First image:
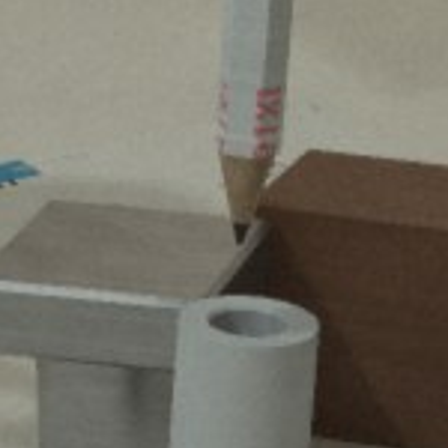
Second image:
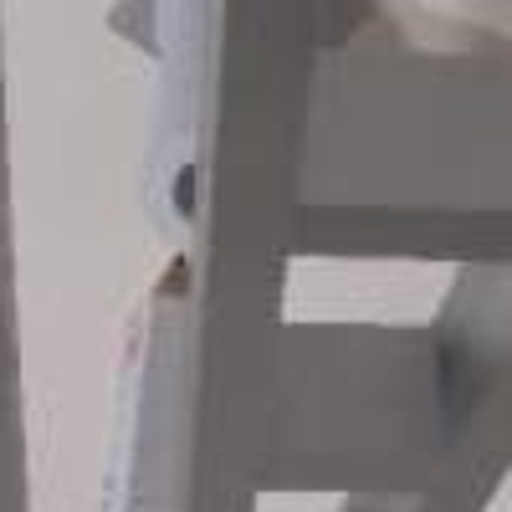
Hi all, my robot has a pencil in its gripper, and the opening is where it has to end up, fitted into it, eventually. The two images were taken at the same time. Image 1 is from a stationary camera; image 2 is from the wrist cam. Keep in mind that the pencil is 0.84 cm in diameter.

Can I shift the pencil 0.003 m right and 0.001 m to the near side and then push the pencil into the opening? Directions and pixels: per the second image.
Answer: Yes. It's already straight, so go ahead.
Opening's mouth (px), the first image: [248, 321]
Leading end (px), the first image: [239, 243]
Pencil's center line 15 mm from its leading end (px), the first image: [249, 125]
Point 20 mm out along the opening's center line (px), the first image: [260, 166]
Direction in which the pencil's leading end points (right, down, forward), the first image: [-0.08, 0.97, 0.22]
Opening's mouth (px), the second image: [221, 197]
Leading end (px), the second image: [180, 255]
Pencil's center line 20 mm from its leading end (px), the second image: [166, 375]
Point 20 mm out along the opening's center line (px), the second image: [207, 308]
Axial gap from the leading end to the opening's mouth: 0.011 m
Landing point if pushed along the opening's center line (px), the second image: [189, 197]
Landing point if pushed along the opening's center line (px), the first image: [233, 328]
